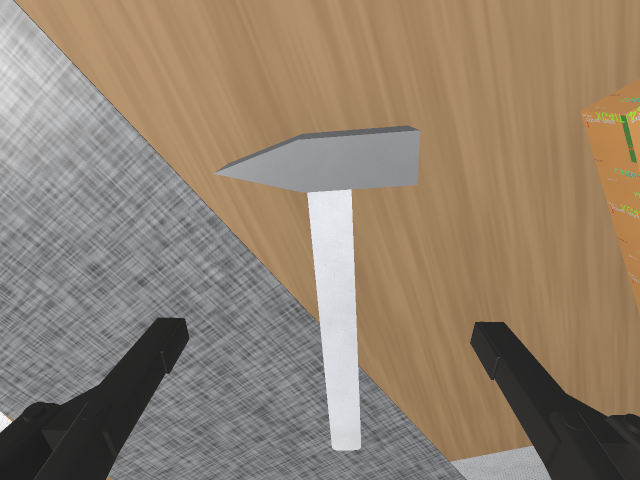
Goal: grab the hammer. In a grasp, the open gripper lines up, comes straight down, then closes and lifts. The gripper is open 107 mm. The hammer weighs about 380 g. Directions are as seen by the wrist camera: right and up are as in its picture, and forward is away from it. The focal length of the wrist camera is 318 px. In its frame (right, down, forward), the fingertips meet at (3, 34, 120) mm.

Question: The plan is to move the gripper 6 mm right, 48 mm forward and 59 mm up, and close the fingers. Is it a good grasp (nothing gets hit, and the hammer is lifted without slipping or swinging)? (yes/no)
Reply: yes

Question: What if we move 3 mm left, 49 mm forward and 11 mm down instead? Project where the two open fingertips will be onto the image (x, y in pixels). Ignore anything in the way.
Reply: (220, 323) and (422, 326)

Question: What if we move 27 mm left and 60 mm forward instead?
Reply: (183, 299) and (371, 301)

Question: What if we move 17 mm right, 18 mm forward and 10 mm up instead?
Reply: (242, 294) and (490, 297)

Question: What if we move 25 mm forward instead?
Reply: (209, 313) and (446, 316)
